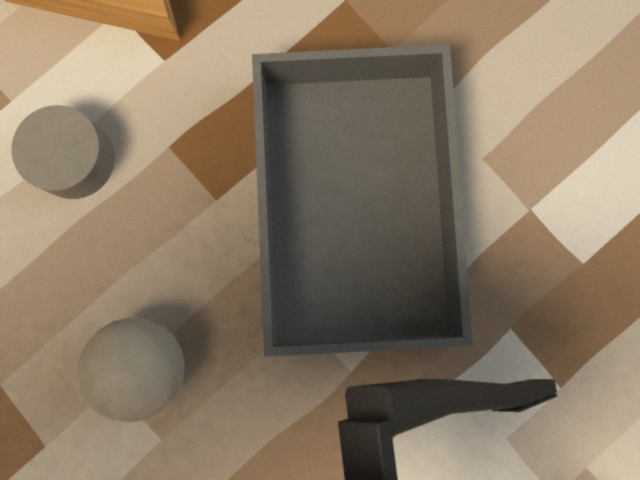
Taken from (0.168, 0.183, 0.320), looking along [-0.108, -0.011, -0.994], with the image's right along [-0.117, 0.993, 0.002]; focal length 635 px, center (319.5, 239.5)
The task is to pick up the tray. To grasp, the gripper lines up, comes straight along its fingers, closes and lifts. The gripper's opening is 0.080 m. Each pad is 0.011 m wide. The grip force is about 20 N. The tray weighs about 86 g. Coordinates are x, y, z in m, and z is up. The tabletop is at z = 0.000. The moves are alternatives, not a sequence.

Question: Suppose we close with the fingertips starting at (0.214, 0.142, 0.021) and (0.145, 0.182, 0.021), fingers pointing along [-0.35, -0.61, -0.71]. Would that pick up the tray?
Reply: Yes

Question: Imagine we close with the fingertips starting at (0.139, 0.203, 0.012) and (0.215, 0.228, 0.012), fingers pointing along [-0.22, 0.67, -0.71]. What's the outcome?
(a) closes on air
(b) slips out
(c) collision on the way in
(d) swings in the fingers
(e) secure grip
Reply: e

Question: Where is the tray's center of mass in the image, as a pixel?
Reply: (356, 204)
